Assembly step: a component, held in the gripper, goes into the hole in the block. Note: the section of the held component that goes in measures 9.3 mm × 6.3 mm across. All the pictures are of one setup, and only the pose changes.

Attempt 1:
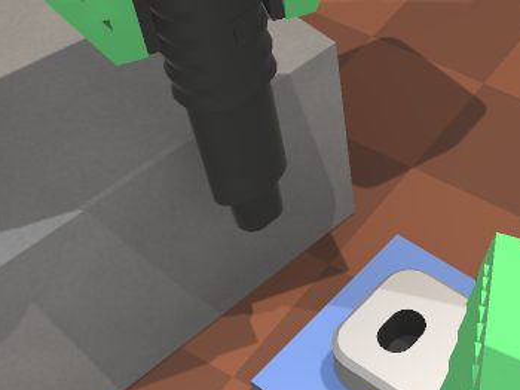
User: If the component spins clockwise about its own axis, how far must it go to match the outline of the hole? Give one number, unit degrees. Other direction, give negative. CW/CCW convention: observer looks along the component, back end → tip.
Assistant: -3

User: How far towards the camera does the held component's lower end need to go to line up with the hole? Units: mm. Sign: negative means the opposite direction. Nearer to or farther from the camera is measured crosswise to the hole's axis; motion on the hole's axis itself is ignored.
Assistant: 18.4

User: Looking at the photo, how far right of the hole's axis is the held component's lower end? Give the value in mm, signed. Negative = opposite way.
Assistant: -21.1

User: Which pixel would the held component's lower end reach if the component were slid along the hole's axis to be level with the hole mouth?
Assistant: (272, 266)

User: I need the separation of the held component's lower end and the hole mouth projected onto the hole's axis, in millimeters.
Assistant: 14.4

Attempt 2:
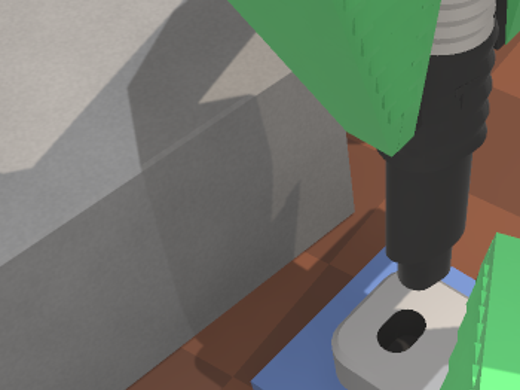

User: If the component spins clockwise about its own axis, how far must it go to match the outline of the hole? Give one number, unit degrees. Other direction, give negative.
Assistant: -12

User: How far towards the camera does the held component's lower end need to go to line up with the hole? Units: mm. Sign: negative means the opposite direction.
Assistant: 0.3

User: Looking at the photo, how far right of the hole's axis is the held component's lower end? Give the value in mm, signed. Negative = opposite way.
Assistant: 4.2

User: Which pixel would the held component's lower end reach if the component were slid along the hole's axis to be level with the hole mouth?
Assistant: (425, 328)

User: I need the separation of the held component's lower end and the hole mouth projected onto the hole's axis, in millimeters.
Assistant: 16.1

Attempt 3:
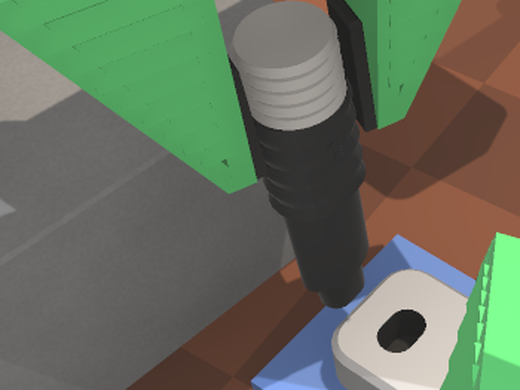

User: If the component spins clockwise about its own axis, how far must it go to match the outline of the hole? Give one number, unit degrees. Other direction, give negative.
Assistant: -1

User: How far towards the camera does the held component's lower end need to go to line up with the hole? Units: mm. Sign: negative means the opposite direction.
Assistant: 9.9

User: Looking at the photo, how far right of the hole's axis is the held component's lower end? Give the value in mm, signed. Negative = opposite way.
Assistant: -9.7

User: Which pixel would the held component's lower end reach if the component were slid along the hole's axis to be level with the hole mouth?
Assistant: (342, 290)

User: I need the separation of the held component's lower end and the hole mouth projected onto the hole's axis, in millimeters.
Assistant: 0.4

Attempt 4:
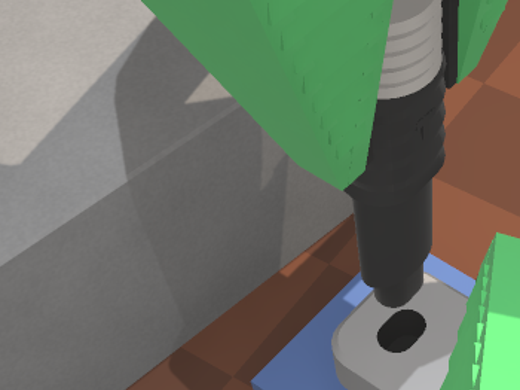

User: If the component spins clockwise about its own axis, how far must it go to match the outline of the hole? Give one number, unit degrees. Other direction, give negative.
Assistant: 0

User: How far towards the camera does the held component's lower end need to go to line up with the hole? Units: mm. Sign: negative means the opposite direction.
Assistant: 0.0

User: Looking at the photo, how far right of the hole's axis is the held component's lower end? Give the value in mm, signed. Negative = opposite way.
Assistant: 0.0

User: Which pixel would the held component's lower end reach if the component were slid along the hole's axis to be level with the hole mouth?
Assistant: (401, 330)

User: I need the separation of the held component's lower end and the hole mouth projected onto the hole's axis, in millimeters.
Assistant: 12.7
